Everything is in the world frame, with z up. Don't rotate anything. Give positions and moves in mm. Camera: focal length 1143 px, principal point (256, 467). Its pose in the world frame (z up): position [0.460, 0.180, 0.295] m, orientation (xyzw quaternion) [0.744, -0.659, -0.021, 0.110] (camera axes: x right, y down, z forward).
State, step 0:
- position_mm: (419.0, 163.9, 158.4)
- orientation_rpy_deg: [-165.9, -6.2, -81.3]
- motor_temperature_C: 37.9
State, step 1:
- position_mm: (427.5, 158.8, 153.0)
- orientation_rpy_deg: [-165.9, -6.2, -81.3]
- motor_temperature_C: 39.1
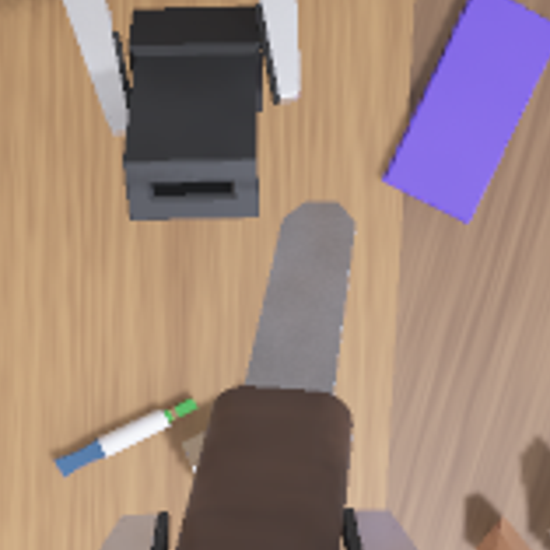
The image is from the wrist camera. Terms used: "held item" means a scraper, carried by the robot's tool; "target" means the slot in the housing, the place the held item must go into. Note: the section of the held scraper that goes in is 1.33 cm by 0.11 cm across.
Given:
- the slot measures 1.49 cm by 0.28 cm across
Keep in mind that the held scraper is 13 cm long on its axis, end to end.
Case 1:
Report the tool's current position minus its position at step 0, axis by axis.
(8.5, -5.1, -5.4)
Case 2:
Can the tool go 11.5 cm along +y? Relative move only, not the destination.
(0.0, 115.0, 0.0)
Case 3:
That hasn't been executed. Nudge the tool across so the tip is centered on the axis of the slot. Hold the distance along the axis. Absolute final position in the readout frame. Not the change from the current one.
(422.9, 182.7, 149.7)
